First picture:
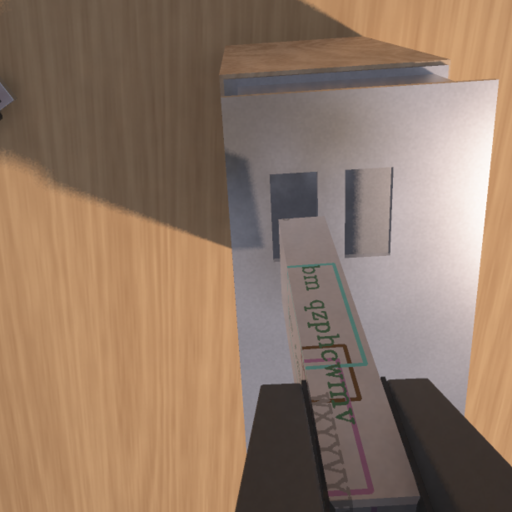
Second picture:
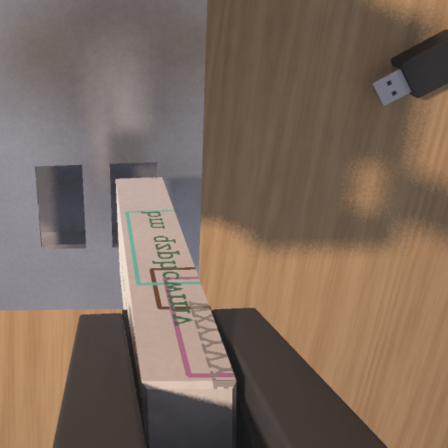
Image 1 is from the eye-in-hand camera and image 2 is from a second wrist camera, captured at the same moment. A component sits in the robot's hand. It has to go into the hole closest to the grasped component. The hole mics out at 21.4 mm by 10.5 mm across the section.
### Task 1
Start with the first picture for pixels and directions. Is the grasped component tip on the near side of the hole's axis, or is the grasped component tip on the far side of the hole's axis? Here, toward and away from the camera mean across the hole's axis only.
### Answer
far side
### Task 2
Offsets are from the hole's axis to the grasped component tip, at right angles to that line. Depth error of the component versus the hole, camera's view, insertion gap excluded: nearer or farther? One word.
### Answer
farther
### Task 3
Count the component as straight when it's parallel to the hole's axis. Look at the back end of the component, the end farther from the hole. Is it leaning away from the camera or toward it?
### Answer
Away
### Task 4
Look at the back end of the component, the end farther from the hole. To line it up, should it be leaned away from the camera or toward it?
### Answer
Toward it
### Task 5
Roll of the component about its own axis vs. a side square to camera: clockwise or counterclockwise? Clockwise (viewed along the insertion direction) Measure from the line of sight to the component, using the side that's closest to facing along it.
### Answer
clockwise
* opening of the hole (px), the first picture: (294, 218)
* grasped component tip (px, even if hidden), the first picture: (301, 258)
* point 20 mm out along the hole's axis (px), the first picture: (306, 259)
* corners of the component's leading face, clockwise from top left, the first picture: (280, 220), (321, 217), (321, 294), (283, 297)
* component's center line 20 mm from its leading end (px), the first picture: (317, 326)
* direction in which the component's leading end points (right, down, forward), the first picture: [-0.01, -0.44, 0.90]
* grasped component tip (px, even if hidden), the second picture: (140, 224)
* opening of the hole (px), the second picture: (134, 206)
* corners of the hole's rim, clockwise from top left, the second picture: (109, 163), (158, 162), (158, 246), (112, 247)
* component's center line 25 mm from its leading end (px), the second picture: (154, 293)
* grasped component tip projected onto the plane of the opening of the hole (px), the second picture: (134, 192)
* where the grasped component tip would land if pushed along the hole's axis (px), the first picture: (295, 232)
